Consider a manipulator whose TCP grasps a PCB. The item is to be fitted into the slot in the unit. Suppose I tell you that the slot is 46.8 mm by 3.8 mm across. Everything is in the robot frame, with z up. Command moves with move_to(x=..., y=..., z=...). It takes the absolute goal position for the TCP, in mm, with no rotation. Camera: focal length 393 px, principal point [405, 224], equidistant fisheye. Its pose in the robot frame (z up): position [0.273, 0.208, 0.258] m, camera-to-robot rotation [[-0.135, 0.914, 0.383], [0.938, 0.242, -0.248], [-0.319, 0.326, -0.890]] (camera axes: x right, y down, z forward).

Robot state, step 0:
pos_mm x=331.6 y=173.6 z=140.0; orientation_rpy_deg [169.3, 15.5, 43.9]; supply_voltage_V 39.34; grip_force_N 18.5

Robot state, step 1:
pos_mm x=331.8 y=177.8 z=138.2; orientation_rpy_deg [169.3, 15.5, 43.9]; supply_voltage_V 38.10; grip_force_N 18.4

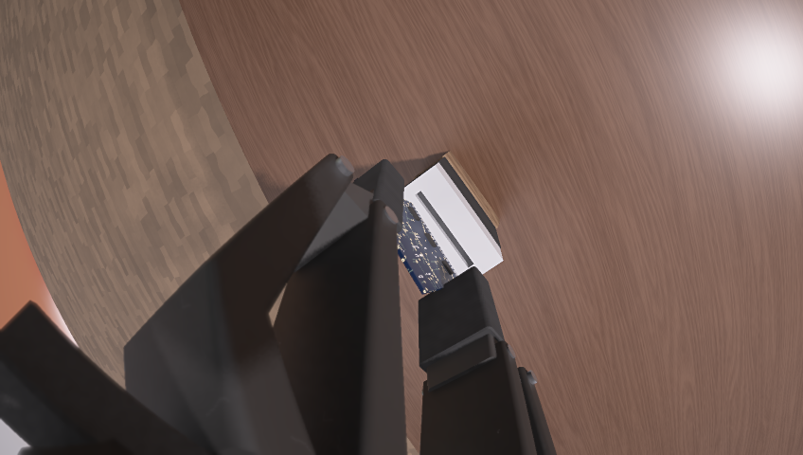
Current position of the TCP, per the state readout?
x=331.8 y=177.8 z=138.2

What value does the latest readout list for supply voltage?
38.10 V

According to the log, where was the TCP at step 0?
x=331.6 y=173.6 z=140.0
